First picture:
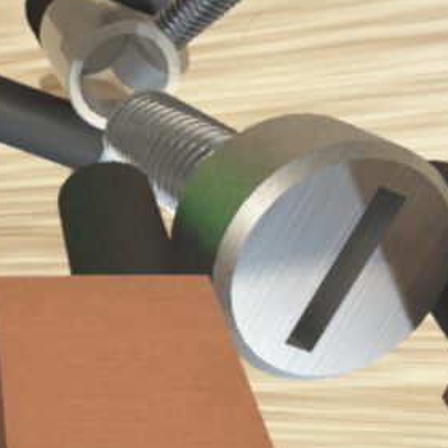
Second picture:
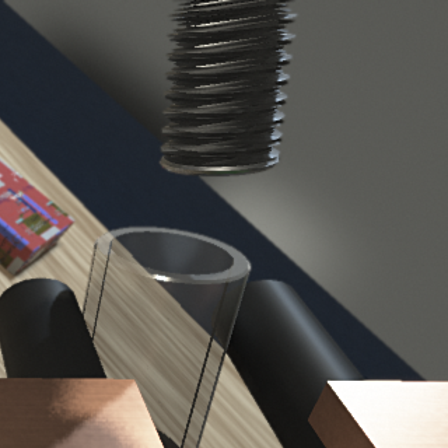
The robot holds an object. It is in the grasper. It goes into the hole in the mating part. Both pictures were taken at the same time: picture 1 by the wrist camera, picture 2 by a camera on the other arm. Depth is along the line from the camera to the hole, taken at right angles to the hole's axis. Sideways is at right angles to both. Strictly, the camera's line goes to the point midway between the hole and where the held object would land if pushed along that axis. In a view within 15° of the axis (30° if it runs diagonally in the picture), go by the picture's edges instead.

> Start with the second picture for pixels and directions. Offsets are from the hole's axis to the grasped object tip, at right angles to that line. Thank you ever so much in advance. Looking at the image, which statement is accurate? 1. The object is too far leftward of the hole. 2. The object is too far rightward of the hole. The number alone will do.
2
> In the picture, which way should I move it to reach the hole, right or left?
left
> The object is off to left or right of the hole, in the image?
Right
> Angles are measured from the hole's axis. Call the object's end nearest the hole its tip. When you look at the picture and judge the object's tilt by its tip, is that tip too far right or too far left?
The tip is too far right.
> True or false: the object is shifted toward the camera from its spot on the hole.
False
